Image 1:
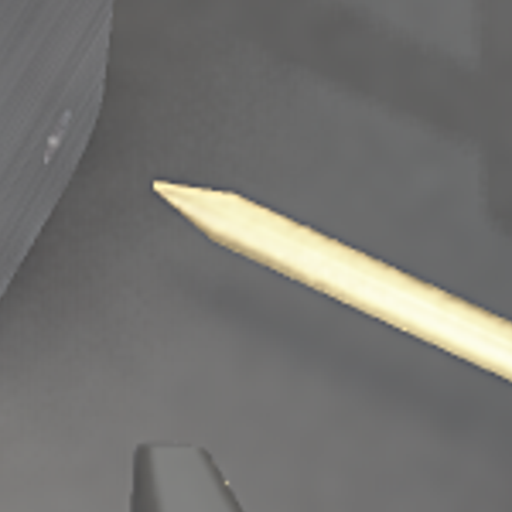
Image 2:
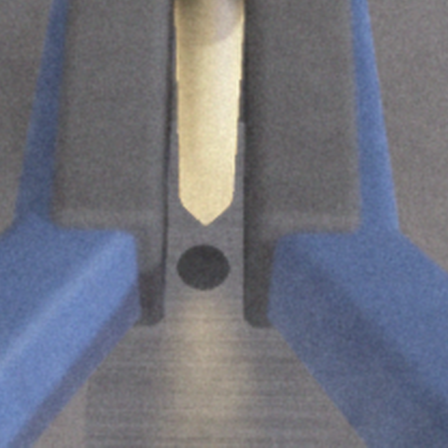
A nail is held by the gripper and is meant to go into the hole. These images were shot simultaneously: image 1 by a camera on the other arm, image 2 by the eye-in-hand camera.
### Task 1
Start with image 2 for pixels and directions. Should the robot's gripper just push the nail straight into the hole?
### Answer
Yes. It's lined up and straight, so slide it straight in.
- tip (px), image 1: [154, 185]
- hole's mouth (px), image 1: [56, 136]
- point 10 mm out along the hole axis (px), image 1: [150, 179]
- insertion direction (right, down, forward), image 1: [-0.88, -0.42, 0.21]
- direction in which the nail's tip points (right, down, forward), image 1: [-0.88, -0.42, 0.21]
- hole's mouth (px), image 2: [203, 263]
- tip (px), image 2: [205, 221]
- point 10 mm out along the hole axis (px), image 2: [203, 226]
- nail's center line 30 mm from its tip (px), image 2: [208, 78]
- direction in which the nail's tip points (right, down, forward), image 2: [-0.02, 0.57, 0.82]
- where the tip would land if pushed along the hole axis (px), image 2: [205, 261]
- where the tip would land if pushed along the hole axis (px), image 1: [56, 138]
